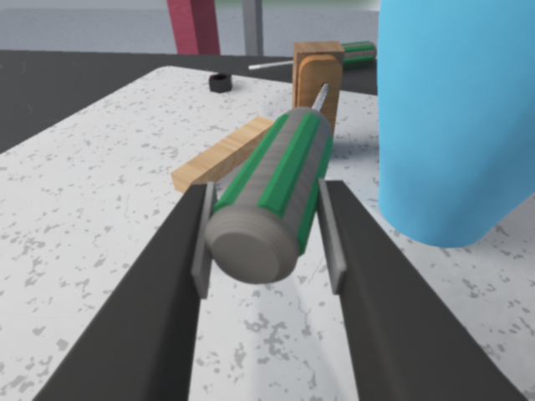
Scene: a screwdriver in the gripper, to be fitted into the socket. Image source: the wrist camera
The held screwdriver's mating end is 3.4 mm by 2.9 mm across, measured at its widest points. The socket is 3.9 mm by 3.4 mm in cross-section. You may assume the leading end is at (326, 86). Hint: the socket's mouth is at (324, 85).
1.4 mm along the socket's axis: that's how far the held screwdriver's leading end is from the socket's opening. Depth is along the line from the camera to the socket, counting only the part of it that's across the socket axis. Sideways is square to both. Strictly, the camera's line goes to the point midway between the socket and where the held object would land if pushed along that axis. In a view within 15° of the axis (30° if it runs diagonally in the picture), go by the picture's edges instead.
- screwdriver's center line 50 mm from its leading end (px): (309, 121)
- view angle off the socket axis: 25°
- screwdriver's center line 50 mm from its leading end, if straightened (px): (347, 137)
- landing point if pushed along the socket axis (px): (326, 85)
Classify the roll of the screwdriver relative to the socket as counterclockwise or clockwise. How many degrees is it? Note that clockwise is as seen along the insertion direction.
Hard to tell from this view: probably between 5° clockwise and 33° counterclockwise. I'd look again from closer, or from another side.
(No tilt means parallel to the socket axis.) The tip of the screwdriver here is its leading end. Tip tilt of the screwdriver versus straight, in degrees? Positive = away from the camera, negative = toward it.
+14°
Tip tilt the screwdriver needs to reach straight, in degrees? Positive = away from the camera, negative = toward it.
-14°
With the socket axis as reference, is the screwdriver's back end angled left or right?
left
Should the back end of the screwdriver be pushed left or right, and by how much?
Right, 12°
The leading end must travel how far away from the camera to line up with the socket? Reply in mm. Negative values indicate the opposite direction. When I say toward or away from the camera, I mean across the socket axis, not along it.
0
